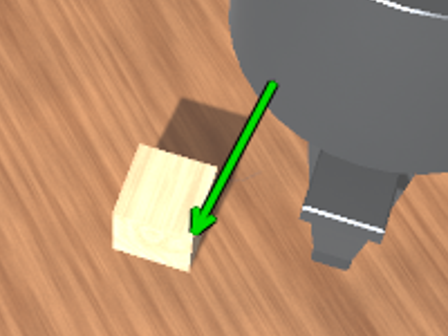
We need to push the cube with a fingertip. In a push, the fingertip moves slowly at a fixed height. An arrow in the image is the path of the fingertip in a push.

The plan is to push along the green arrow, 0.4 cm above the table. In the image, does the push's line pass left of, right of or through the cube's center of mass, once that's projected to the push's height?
Right of it

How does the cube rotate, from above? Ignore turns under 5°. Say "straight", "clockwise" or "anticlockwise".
clockwise
